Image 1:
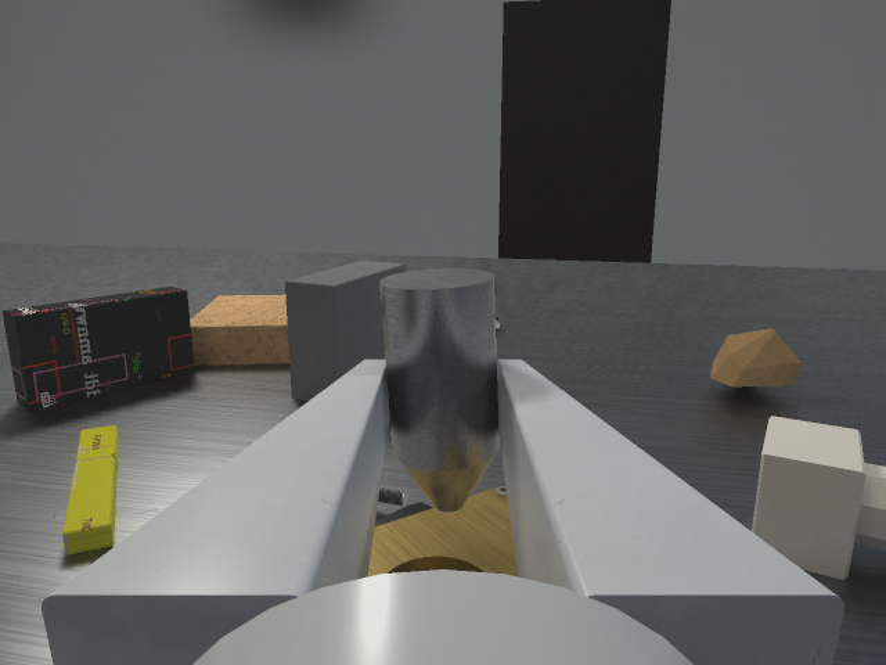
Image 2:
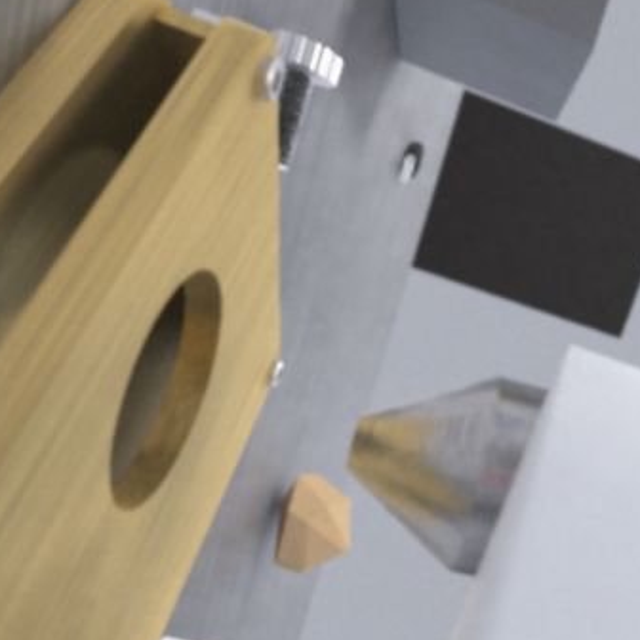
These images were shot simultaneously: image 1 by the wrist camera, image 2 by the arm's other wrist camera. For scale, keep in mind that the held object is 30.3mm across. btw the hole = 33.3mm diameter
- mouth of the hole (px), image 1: [436, 589]
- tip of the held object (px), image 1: [449, 504]
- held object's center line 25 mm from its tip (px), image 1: [444, 424]
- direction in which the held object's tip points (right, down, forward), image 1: [0.05, 0.97, 0.26]
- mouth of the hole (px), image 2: [172, 389]
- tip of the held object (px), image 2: [354, 442]
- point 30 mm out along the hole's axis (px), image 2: [394, 454]
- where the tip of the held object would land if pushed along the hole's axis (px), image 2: [186, 394]
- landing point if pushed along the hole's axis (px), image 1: [448, 576]
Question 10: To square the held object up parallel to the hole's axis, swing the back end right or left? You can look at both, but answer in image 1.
right
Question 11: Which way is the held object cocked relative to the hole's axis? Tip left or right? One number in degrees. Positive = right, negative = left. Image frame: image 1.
3
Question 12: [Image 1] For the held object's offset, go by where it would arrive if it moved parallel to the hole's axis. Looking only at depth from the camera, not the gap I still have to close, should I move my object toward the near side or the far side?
Toward the near side.
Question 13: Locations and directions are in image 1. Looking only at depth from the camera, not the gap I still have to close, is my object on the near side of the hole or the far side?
It's on the far side.
